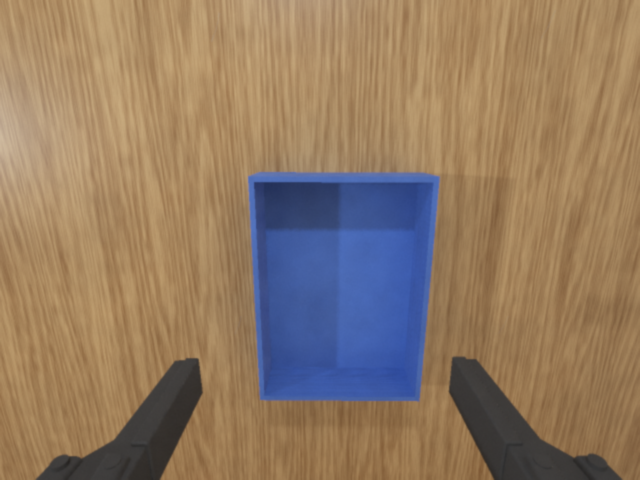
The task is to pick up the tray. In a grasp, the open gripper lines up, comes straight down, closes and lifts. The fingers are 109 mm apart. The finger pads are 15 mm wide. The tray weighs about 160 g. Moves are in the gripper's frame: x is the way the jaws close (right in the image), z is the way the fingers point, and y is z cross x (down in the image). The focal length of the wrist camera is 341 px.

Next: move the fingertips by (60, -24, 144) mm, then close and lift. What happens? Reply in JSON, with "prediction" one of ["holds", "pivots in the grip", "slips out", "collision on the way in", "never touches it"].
{"prediction": "holds"}

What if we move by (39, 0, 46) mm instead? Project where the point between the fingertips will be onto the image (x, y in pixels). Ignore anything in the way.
(392, 322)

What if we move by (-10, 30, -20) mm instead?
(302, 471)
